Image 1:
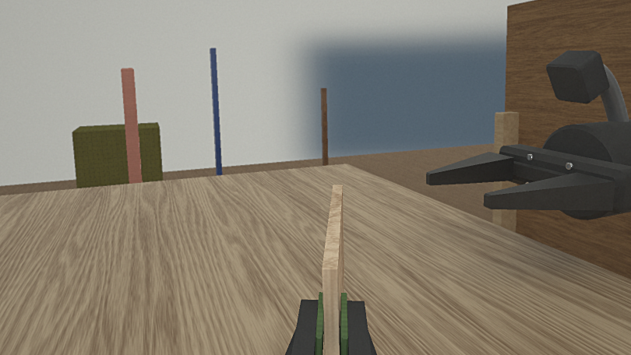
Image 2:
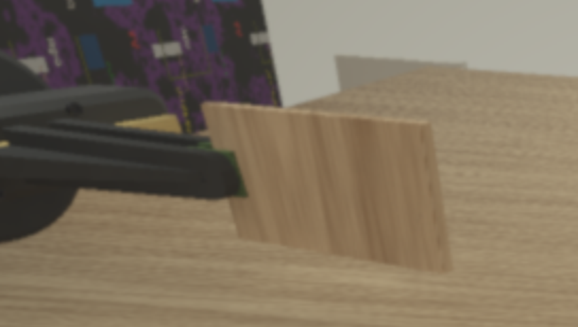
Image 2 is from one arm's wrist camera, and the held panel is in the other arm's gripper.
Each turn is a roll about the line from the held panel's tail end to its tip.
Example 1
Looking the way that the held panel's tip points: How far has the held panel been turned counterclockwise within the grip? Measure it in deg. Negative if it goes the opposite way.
3
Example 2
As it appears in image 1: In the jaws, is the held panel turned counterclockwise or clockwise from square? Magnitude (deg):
3° counterclockwise
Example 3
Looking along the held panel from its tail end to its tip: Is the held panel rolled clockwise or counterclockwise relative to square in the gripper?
Counterclockwise
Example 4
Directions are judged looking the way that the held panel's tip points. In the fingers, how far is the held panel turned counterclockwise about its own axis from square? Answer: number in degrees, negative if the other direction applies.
3
